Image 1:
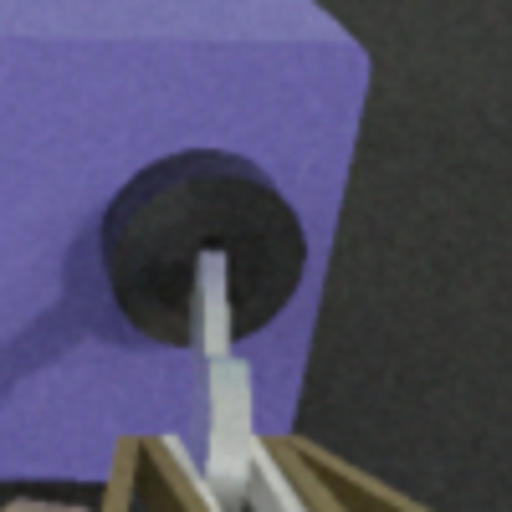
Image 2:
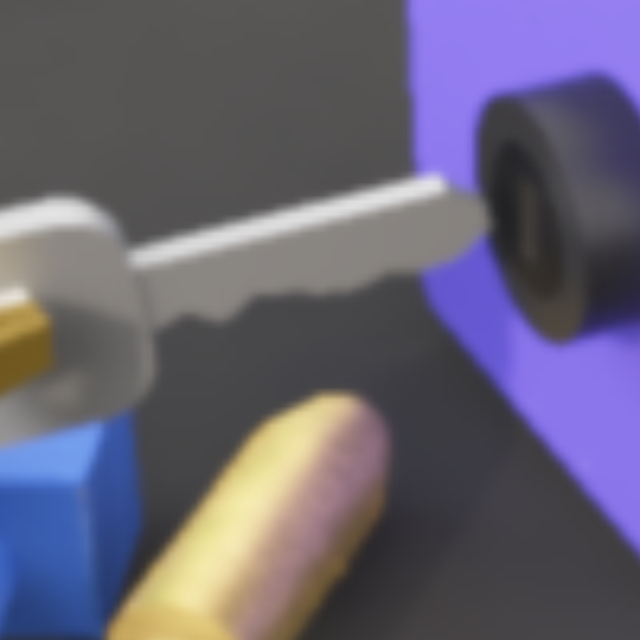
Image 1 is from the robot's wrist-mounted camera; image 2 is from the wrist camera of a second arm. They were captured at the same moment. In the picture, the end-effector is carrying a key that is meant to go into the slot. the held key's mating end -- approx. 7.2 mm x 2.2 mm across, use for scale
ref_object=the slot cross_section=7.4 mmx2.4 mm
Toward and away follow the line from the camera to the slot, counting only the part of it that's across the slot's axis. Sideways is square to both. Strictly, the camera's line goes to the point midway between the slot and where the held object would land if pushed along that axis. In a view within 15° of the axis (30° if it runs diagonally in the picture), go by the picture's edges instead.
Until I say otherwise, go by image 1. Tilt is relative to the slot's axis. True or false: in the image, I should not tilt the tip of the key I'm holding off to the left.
False
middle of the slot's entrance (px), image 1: (208, 265)
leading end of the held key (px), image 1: (207, 267)
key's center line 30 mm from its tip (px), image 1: (210, 433)
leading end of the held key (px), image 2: (484, 211)
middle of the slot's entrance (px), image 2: (528, 220)
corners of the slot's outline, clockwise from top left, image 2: (520, 173), (533, 187), (535, 267), (522, 253)
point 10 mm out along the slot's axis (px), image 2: (411, 251)
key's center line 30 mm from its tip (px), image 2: (106, 306)
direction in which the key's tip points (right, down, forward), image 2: [0.94, -0.25, 0.24]
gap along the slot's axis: 3.3 mm
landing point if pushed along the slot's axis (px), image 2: (522, 201)
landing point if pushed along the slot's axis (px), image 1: (201, 254)
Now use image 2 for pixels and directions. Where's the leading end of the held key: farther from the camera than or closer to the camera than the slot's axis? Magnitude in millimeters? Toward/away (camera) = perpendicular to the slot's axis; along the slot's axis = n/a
farther, 0.1 mm
